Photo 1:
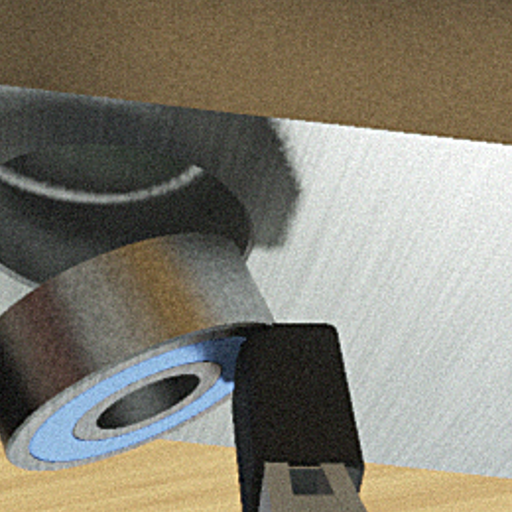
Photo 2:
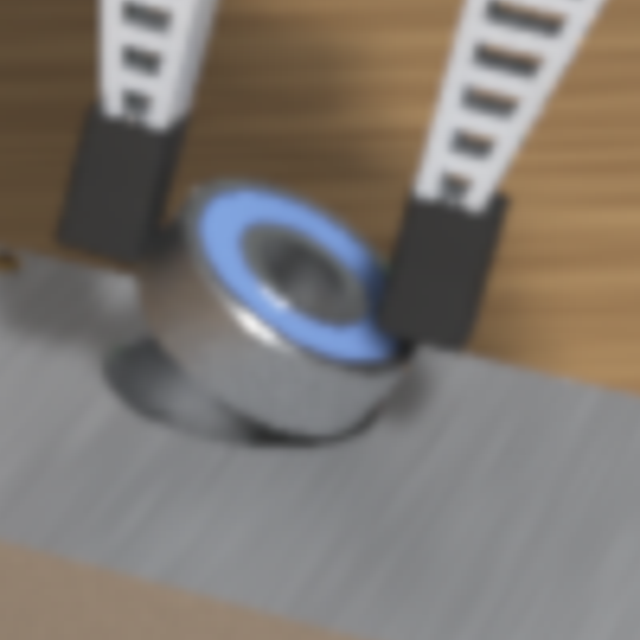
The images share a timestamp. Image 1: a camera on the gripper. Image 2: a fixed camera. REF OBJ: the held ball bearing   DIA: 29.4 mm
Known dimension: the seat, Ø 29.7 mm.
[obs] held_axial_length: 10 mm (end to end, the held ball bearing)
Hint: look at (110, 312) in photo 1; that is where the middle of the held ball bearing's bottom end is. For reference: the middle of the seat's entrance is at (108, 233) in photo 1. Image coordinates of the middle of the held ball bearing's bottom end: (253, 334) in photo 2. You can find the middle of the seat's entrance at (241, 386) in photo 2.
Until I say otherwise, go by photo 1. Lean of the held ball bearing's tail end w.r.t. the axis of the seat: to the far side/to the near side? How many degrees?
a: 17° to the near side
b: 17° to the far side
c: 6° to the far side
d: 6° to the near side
c

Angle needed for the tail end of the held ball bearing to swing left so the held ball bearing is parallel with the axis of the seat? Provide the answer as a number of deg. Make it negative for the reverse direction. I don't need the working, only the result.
27

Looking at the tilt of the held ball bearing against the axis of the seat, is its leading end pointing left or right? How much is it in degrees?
27° left

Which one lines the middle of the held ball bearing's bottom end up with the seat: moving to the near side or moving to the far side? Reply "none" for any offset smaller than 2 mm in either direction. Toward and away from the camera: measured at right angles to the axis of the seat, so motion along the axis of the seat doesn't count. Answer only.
near side

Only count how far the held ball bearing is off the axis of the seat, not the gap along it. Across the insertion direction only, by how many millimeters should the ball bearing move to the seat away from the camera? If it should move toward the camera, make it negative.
-2.7 mm
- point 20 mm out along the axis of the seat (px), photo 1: (90, 411)
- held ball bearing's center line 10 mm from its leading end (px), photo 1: (148, 401)
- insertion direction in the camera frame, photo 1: [0.07, -0.75, 0.65]
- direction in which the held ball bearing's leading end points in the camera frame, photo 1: [-0.38, -0.77, 0.51]
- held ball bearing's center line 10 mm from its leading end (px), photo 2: (303, 274)
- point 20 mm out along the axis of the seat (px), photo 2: (264, 224)
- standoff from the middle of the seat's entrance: 7.8 mm
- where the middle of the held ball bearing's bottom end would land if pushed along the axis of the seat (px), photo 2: (244, 397)
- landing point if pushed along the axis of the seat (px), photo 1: (116, 247)
